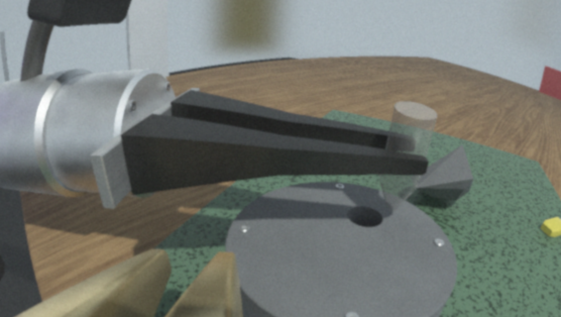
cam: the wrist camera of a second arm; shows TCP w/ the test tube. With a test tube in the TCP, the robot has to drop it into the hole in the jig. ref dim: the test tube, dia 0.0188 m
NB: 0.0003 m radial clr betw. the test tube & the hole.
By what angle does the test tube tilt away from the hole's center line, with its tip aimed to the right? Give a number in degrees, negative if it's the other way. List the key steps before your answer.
Tip at (391, 208)
50 mm back along its center line: (413, 120)
If it were straight, that would be at (411, 114)
The difference has a component of 2.7 px to the right
At about 2.26 px/mm, that's 2.7 / 2.26 = 1.2 mm
Its back end leans asin(1.2 / 50) = 1° that way, so its tip points to the left
So: -1
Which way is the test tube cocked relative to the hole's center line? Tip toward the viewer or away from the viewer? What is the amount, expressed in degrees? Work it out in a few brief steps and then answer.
If it were straight, the test tube would be seen about 59° from end-on
It's seen about 52° from end-on
Its back end leans 59 - 52 = 7° toward the viewer, so its tip points away from the viewer
So: 7° away
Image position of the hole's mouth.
(365, 216)
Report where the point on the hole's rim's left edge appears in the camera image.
(347, 212)
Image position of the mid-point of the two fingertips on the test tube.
(420, 154)
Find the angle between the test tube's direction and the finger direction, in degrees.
90
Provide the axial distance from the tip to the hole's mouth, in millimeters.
7.5
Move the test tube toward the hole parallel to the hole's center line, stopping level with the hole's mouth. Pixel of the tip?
(388, 219)
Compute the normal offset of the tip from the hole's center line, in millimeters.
12.5
